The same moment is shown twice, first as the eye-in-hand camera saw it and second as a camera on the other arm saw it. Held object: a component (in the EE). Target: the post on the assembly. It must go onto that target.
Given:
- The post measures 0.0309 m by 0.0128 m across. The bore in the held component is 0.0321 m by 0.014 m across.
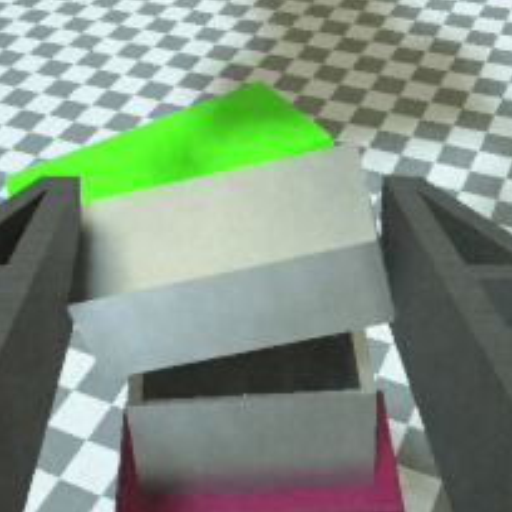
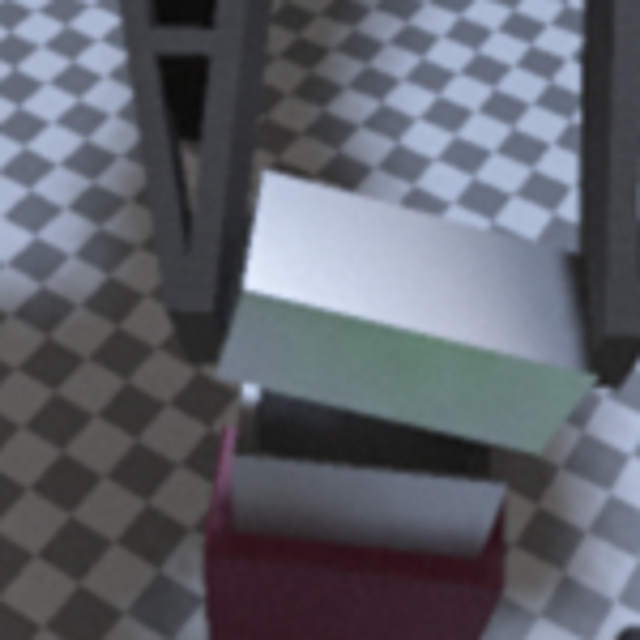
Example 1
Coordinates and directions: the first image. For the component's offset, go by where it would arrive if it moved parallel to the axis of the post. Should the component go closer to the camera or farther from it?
Farther

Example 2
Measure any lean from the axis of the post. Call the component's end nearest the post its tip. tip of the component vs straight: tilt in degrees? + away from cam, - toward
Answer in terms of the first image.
+3°

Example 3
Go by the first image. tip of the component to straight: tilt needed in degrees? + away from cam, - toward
-3°

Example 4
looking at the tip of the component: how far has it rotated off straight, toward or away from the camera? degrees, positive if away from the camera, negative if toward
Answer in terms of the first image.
+3°

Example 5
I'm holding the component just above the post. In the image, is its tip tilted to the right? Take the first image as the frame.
Yes

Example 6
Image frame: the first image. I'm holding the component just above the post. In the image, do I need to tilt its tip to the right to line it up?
No

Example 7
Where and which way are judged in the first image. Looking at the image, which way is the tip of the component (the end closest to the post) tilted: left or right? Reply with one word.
right
